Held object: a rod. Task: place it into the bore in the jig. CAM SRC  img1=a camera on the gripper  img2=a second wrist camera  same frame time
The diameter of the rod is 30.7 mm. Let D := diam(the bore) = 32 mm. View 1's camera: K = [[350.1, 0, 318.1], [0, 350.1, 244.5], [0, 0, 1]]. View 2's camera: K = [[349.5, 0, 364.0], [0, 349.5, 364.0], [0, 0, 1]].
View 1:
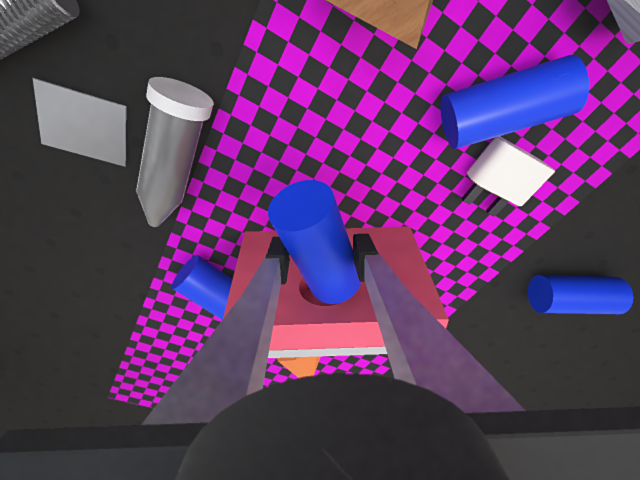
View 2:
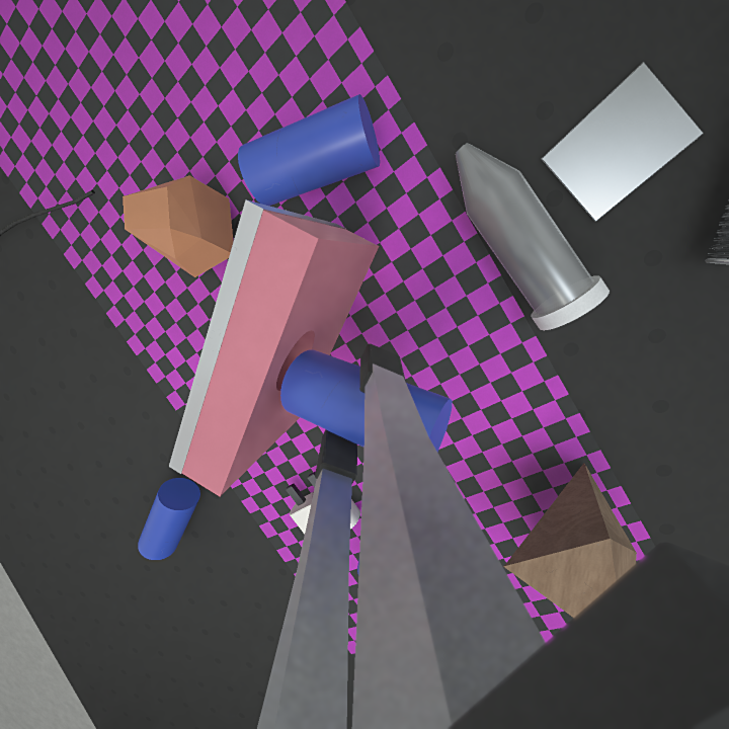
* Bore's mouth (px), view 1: [325, 286]
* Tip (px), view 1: [335, 280]
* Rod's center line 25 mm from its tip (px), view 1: [324, 255]
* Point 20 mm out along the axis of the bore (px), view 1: [324, 261]
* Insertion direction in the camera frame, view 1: [0.02, 0.80, 0.60]
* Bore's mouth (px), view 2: [296, 360]
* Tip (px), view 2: [303, 381]
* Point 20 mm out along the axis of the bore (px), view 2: [333, 381]
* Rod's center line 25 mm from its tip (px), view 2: [349, 400]
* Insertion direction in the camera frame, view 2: [-0.87, -0.48, 0.10]
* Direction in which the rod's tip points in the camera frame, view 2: [-0.86, -0.30, 0.41]
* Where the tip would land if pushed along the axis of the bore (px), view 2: [288, 373]
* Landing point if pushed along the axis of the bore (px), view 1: [335, 290]

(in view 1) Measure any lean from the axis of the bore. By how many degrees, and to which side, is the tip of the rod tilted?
14.3° to the right

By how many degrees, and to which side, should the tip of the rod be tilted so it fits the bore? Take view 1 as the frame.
14.3° to the left

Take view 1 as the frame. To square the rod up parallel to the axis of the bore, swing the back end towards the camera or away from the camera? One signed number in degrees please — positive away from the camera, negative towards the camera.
15.3

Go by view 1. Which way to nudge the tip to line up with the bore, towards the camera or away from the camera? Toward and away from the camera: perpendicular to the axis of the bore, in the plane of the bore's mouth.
Away

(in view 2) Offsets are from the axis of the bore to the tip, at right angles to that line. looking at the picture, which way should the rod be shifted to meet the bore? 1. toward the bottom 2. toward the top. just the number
2

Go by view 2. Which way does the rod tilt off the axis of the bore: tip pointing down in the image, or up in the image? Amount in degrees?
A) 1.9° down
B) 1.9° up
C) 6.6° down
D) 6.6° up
C

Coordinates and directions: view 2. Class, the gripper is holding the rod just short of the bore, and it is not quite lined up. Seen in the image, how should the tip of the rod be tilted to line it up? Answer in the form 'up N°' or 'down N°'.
up 6.6°

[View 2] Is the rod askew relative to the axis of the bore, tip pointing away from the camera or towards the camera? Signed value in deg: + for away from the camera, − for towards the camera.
19.8

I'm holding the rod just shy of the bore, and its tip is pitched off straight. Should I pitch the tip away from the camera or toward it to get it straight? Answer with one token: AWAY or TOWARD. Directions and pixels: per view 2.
TOWARD
